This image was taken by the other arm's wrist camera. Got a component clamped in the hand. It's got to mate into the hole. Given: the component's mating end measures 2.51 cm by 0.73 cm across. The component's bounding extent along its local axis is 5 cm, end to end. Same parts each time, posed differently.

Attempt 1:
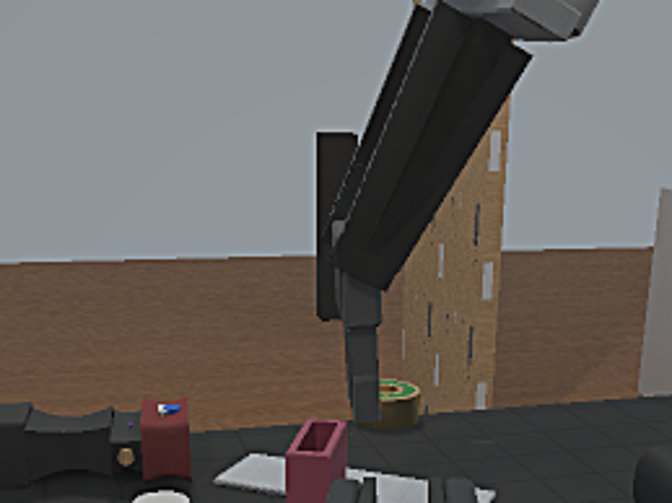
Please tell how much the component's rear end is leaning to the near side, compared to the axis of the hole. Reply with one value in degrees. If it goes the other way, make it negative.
2
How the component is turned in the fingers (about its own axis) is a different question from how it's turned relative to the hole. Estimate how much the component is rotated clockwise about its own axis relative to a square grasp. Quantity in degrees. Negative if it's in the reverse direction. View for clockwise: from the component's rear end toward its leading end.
0
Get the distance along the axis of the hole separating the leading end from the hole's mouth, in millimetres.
9.1 mm

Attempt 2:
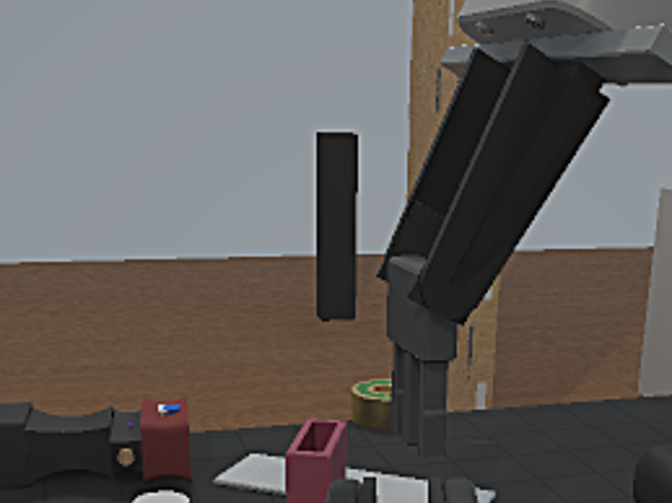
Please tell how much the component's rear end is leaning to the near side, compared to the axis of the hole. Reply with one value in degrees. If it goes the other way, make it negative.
0
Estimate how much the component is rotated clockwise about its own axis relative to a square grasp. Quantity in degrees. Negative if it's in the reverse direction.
-5
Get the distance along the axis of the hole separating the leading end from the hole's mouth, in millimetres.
0.1 mm

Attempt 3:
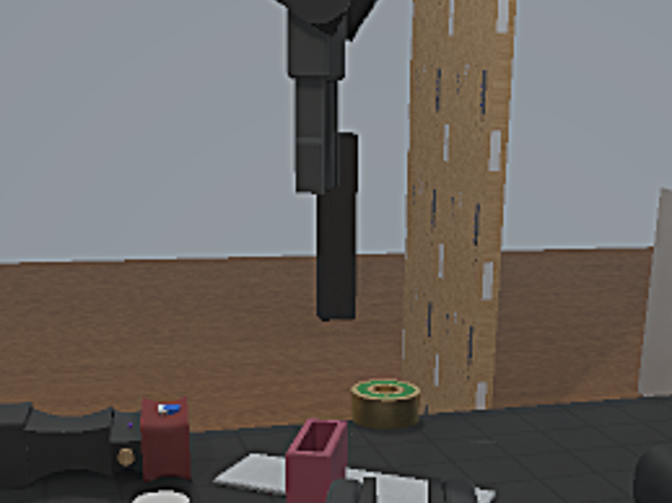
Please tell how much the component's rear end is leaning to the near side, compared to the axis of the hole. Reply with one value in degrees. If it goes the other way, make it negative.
0
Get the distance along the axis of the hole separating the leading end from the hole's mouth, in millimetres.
68.2 mm

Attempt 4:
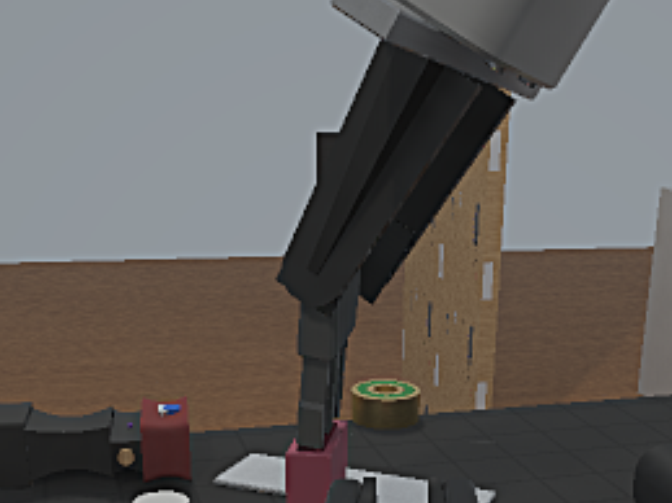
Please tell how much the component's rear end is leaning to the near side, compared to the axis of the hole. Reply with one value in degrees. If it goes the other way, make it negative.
8
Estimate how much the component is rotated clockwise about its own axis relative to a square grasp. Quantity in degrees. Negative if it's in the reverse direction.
-10
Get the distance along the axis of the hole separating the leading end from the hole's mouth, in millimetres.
2.1 mm

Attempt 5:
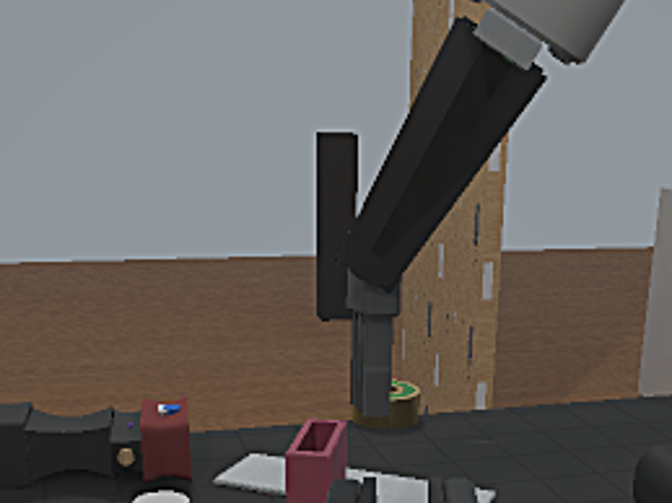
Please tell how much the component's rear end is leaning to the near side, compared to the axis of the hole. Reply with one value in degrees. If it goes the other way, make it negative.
-9
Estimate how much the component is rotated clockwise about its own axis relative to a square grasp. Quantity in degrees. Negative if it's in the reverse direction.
-18
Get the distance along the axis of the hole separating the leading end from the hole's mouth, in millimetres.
8.2 mm

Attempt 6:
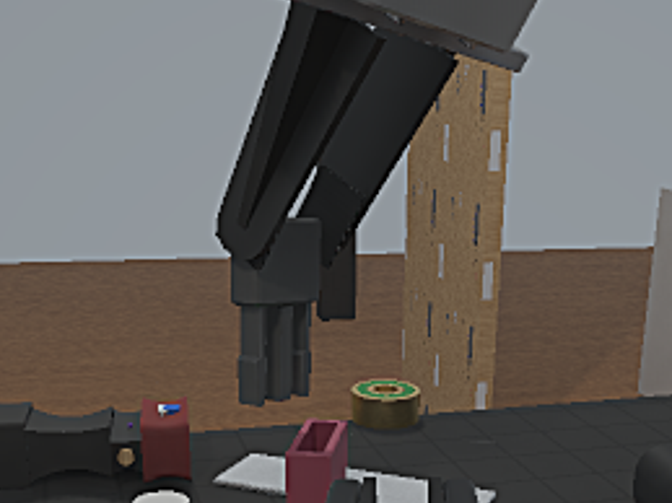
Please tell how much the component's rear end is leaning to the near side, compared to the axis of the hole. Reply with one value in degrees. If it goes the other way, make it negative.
-7
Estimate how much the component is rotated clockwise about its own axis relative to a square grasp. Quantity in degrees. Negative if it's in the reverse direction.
0
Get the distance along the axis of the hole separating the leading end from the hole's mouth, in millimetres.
10.3 mm

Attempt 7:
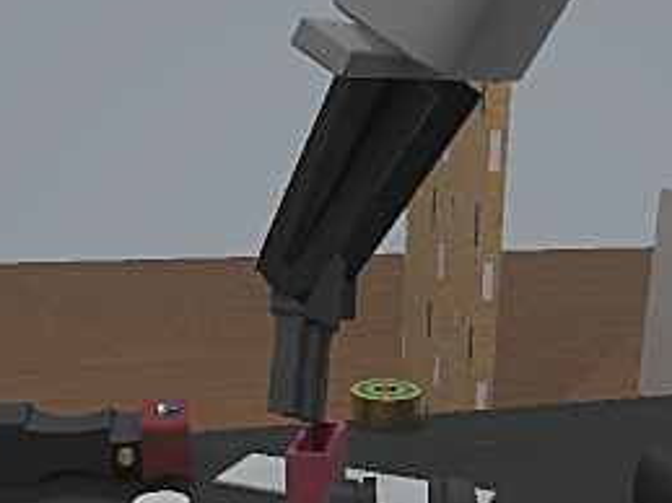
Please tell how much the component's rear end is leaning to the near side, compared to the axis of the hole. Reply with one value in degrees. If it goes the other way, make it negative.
-24
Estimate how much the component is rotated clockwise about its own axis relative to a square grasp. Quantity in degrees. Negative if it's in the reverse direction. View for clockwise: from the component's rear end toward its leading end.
-1
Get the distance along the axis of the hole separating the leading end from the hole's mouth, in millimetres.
5.6 mm

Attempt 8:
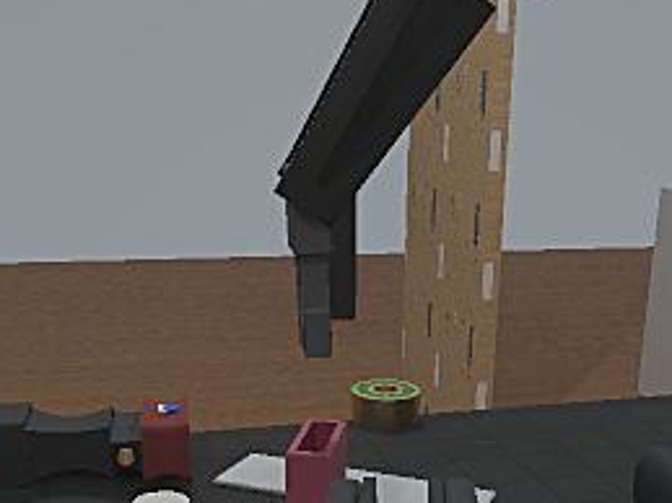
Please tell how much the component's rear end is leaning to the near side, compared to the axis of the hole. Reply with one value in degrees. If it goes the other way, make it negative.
-4
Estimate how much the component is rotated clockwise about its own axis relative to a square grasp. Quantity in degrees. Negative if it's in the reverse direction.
-5
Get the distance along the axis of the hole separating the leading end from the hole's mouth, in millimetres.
24.5 mm
